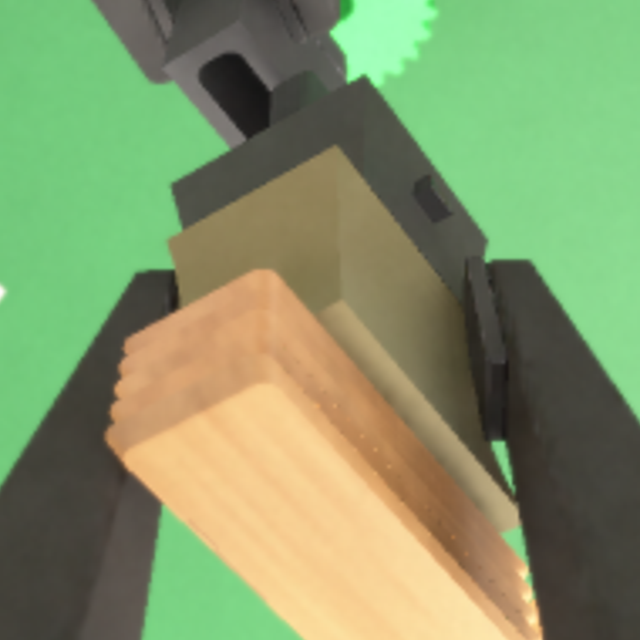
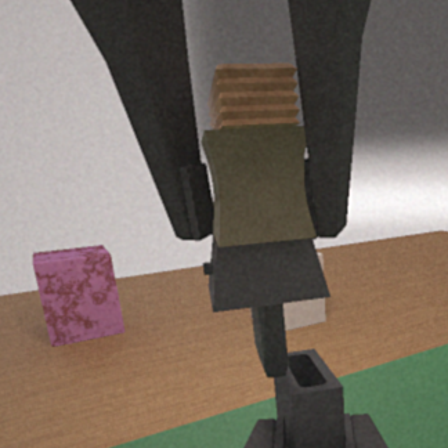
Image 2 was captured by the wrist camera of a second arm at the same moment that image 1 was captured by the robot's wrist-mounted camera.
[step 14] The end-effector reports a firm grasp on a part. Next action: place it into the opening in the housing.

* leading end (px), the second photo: [271, 364]
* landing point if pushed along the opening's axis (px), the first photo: [329, 120]
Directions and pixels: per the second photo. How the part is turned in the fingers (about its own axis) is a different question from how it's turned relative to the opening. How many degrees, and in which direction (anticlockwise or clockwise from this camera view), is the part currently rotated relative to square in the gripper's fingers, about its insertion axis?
31.4°, anticlockwise
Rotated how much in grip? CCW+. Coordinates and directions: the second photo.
+31.4°
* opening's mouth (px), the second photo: [304, 369]
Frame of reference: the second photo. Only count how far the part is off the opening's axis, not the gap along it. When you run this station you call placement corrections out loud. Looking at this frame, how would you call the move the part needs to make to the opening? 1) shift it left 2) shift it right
2
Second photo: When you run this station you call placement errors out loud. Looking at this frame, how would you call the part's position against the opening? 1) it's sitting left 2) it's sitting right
1
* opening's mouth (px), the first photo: [259, 116]
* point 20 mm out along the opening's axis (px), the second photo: [299, 296]
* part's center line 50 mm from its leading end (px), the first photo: [336, 393]
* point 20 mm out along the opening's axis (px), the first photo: [251, 204]
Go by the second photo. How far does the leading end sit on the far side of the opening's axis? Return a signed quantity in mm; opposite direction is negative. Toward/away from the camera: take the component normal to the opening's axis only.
5
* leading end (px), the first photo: [329, 121]
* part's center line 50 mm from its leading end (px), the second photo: [252, 174]
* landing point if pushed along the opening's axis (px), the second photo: [271, 365]
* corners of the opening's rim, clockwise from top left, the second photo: [282, 356], [307, 353], [329, 383], [300, 388]
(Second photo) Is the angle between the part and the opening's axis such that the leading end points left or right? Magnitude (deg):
right, 0.5°
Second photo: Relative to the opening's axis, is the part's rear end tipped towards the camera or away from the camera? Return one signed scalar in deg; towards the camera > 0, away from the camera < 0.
0.1
